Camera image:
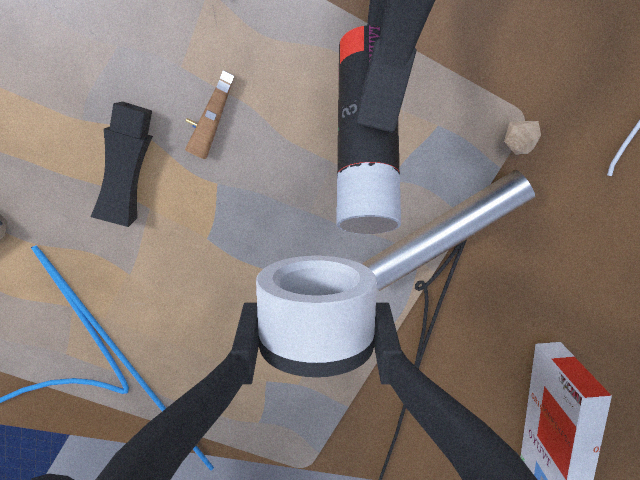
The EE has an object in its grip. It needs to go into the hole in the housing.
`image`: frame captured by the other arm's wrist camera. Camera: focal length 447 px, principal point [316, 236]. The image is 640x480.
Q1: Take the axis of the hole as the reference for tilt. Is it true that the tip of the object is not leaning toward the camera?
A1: No
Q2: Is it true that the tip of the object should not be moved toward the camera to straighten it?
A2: Yes
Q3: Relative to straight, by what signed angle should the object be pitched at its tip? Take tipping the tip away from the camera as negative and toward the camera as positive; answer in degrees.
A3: -34°
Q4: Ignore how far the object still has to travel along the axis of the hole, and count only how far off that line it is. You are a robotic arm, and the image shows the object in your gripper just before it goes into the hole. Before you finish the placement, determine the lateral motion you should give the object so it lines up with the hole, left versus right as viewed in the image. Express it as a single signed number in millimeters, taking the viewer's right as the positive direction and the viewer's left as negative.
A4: -16 mm
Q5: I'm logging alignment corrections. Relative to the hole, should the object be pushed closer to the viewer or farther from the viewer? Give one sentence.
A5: It should be pushed closer to the viewer.
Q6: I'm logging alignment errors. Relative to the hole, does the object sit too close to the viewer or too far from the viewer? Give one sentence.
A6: It sits too far from the viewer.
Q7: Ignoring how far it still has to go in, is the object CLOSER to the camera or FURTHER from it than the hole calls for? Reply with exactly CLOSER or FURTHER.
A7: FURTHER
